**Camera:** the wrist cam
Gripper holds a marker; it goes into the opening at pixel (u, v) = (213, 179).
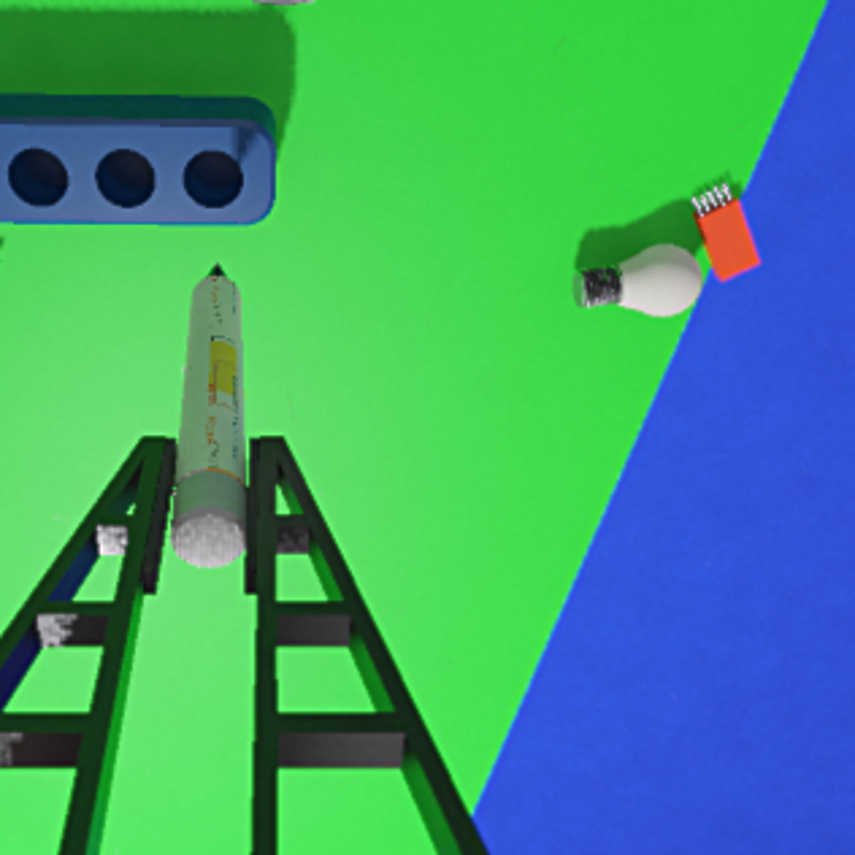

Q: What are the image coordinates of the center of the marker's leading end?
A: (217,264)
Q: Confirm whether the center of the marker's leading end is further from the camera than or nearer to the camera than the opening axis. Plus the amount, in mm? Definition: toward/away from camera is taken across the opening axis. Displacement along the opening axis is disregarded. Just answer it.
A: Further, 16.8 mm
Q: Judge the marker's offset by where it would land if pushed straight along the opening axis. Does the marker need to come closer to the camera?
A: Yes.
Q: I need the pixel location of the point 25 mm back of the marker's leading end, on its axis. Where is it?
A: (216,301)
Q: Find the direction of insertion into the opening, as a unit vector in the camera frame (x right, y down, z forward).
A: [0.00, -0.49, 0.87]
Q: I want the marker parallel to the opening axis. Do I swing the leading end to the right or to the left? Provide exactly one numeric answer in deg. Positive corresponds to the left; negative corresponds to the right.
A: -2
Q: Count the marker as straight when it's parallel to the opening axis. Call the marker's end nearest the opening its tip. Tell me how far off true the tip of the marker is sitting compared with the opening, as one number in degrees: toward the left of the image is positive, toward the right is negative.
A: 2°
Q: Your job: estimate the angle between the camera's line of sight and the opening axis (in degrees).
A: 18 degrees
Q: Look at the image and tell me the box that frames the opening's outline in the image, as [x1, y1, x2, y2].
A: [182, 149, 243, 208]
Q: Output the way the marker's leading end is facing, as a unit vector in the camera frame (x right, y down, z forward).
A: [-0.04, -0.49, 0.87]
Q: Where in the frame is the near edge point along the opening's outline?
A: (217,150)
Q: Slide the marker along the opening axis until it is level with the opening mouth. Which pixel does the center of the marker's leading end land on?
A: (221,233)
